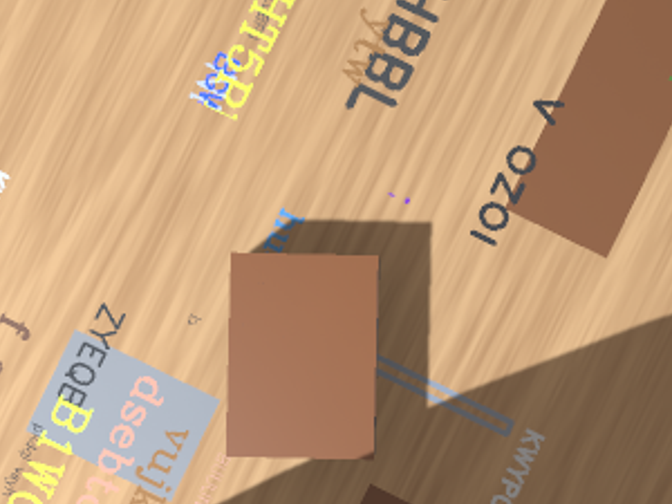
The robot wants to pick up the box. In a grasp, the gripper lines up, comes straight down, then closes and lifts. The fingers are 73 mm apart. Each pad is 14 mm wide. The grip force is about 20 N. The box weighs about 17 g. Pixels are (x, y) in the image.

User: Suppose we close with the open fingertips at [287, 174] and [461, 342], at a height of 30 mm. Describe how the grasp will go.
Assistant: The fingers miss it, and close on air.
